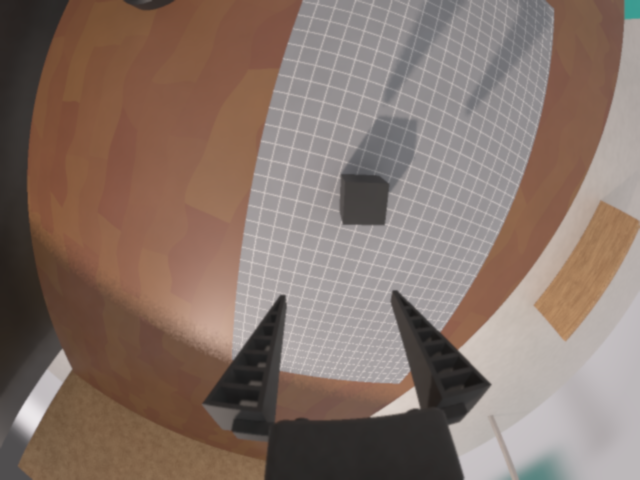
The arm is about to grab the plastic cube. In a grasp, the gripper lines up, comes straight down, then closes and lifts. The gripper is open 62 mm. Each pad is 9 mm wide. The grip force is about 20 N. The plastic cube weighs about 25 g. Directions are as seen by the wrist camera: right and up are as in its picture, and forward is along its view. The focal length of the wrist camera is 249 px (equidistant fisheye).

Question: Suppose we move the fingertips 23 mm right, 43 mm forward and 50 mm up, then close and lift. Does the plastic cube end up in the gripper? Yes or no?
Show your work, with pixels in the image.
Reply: Open fingertips: [324, 219] and [404, 217]
Their height above the table: 16 mm
Way in: clear.
The fingers overlap it by 14 mm from their tips.
Width at the pads: 30 mm
Once gripped, the pads press on it head-on.
Weight: about 25 g
Center of mass: [362, 198], 14 mm horizontally from the middle of where it's gripped
The pads can hold that.
Answer: Yes

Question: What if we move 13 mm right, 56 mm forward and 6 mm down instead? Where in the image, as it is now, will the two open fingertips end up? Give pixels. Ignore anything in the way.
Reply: [311, 290] and [386, 287]

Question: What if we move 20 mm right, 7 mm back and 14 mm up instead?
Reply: [319, 278] and [426, 273]

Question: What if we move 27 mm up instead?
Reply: [286, 254] and [392, 251]

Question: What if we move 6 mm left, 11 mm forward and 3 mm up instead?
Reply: [278, 291] and [377, 288]

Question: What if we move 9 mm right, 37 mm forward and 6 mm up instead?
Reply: [305, 279] and [389, 276]

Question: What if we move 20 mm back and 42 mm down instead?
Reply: [284, 379] and [395, 374]

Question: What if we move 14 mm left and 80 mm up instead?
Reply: [264, 165] and [368, 162]

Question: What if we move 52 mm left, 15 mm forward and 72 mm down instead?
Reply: [224, 382] and [305, 387]
